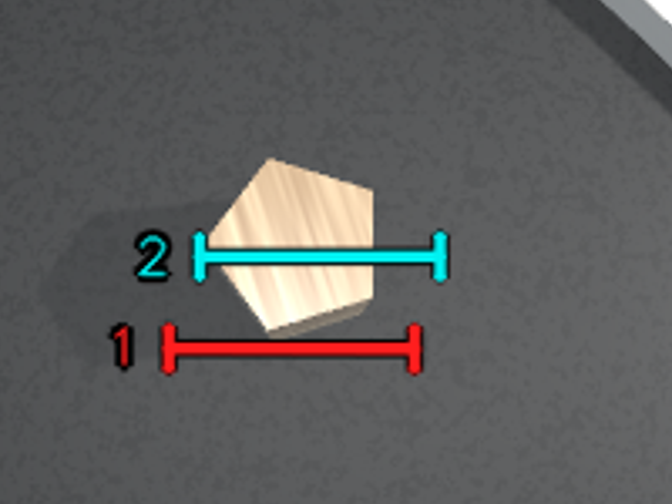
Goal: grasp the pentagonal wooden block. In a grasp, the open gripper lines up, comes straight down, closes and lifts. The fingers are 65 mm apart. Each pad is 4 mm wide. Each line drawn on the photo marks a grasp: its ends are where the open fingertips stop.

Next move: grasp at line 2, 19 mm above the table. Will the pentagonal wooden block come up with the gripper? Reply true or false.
true
